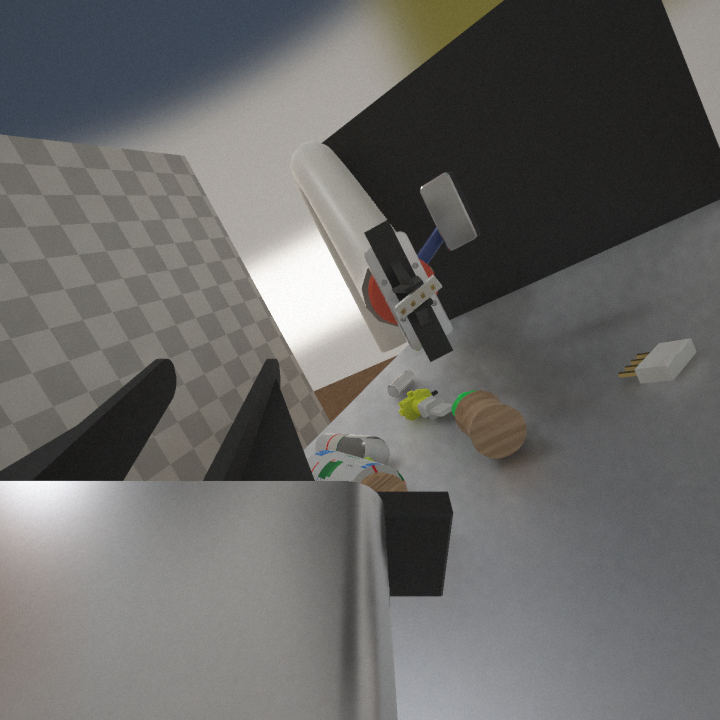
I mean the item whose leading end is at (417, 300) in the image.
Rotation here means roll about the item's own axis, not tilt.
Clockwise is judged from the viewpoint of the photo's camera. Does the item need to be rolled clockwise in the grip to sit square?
Yes
